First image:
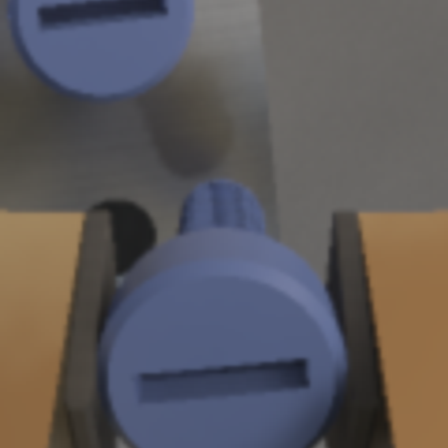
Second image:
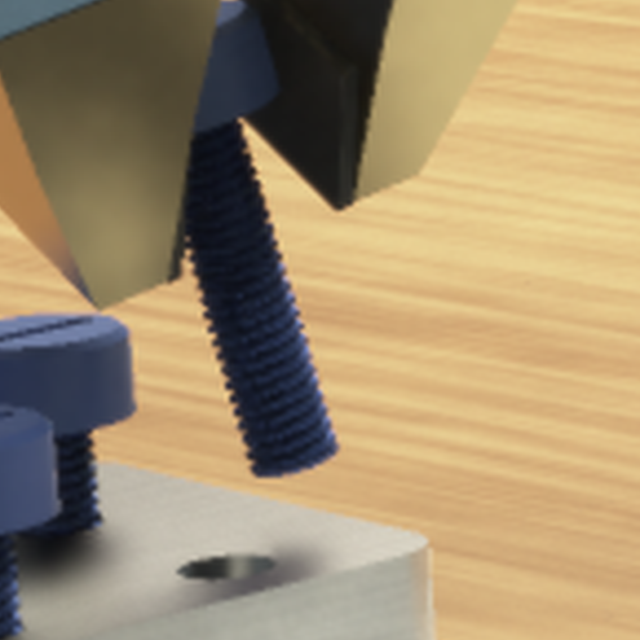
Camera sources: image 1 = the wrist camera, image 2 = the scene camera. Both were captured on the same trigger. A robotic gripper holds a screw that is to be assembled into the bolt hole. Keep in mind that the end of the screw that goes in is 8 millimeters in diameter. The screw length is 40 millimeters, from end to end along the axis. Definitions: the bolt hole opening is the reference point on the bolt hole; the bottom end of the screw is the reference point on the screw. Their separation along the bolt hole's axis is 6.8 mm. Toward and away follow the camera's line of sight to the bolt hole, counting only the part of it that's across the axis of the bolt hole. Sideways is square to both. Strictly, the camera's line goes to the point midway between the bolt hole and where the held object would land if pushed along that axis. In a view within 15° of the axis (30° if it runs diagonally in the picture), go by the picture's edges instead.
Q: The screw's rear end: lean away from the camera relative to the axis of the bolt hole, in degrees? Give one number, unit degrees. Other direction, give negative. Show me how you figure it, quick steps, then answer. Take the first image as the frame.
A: Tip at [221, 218]
30 mm back along its center line: [221, 327]
If it were straight, that would be at [308, 345]
The difference has a component of 51.3 px towards the camera
At about 12.77 px/mm, that's 51.3 / 12.77 = 4.0 mm
Its rear end leans asin(4.0 / 30) = 8° that way, so its tip points away from the camera
=> -8
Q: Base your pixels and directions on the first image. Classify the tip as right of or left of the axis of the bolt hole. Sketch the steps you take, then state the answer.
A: Tip at [221, 218], bolt hole at [116, 238]
Gap along the axis ≈ 6.8 mm
Pushed straight in, it lands at [207, 198]
Its miss has a component of 99.5 px right
Scale that way ≈ 9.95 px/mm
Offset = 99.5 / 9.95 = 10.0 mm
=> right
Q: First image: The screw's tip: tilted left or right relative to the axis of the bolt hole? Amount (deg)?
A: 9° right
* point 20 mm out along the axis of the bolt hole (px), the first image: [142, 313]
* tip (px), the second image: [295, 461]
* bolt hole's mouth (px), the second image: [226, 567]
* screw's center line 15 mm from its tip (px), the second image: [247, 298]
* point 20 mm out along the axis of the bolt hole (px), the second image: [208, 335]
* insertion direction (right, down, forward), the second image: [0.05, 0.99, 0.15]
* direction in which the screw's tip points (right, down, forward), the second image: [0.24, 0.94, 0.23]
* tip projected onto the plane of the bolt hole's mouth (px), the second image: [301, 538]
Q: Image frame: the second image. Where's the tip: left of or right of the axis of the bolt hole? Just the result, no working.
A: right
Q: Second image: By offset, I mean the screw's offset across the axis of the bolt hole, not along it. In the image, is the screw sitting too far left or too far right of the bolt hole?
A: Right
